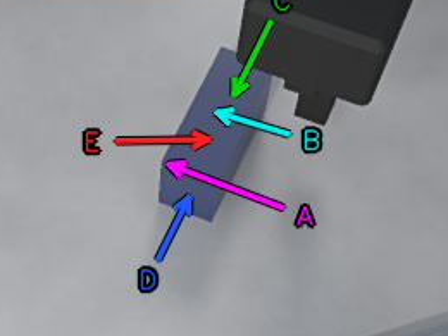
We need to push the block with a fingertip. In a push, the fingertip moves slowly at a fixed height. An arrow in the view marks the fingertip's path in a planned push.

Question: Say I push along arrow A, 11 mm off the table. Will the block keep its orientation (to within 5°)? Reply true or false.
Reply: false
